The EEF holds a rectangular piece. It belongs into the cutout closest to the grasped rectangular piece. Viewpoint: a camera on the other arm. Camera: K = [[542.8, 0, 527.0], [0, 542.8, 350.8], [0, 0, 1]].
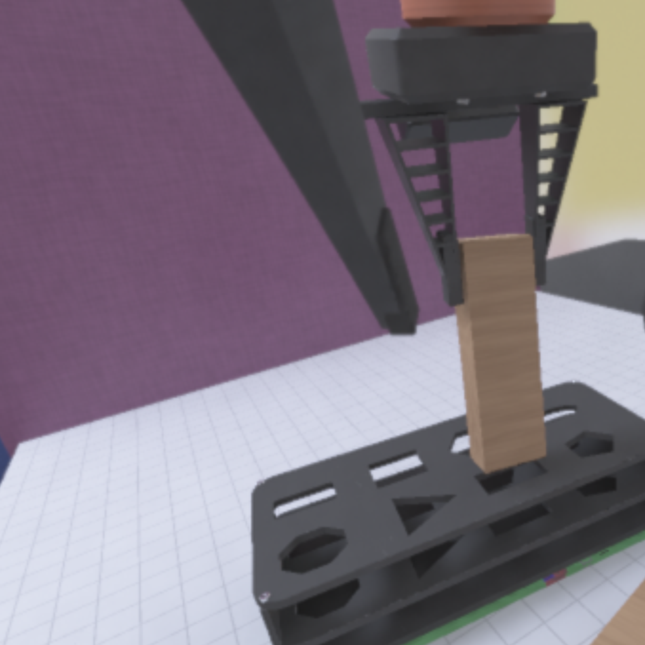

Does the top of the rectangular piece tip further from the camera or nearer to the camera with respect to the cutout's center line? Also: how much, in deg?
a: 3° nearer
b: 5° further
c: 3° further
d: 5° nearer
b

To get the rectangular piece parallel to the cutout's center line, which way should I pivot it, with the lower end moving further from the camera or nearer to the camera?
Further

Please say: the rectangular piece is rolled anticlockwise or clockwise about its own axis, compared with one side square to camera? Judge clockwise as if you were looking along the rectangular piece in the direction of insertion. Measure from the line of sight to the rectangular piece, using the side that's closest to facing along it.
Anticlockwise

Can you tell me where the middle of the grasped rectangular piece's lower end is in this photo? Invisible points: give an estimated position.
(508, 458)

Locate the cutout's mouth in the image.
(511, 474)

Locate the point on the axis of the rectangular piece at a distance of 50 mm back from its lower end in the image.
(501, 373)

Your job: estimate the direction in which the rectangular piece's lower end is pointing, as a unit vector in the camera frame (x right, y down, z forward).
[0.07, 0.96, 0.26]

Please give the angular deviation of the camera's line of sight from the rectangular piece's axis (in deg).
64°

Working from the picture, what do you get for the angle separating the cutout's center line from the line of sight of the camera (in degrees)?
57°

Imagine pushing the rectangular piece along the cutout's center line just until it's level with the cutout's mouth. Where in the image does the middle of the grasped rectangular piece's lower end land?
(510, 473)
